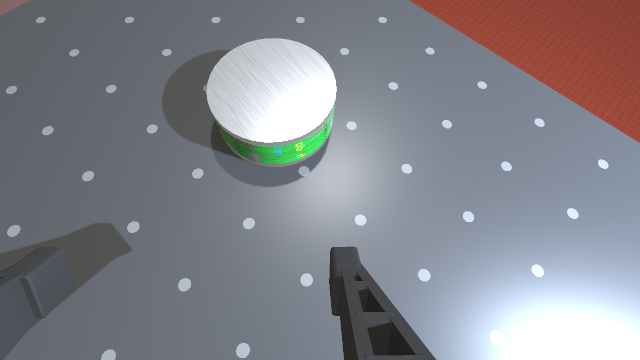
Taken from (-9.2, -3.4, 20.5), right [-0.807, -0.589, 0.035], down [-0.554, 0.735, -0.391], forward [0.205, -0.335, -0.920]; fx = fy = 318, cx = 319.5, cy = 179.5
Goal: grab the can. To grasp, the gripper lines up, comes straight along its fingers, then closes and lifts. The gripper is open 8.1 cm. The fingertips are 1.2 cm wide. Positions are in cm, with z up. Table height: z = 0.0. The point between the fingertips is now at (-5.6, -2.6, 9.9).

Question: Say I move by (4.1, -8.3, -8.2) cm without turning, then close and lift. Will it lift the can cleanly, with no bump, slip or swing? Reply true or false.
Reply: false

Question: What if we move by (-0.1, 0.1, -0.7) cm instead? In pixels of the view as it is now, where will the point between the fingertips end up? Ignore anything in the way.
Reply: (209, 272)

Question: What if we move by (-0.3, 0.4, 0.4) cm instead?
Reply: (197, 281)

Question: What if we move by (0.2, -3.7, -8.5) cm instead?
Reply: (287, 233)

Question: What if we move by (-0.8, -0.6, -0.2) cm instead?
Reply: (236, 266)
